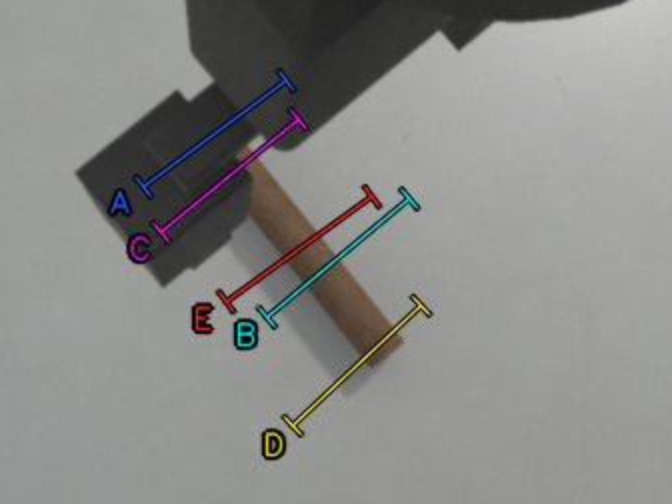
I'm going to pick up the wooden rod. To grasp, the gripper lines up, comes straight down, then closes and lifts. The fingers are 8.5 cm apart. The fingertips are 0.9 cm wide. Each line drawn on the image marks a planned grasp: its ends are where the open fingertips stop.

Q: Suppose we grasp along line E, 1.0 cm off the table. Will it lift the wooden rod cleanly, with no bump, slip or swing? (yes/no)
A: yes
